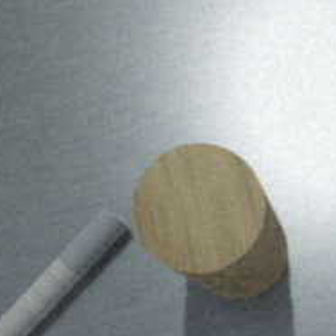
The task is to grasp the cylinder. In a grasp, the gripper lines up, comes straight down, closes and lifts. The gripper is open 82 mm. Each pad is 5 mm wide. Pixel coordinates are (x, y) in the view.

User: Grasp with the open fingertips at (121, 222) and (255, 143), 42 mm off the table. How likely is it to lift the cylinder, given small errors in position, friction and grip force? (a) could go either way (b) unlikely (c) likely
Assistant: a
